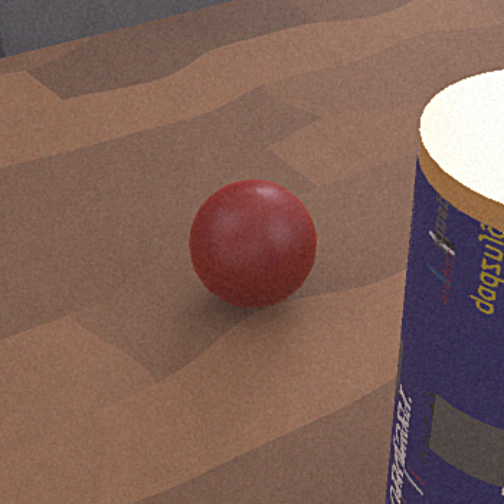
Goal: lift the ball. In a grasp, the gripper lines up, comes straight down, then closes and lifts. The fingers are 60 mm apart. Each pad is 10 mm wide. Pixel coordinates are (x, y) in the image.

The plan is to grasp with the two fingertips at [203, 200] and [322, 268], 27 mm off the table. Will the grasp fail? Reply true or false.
false
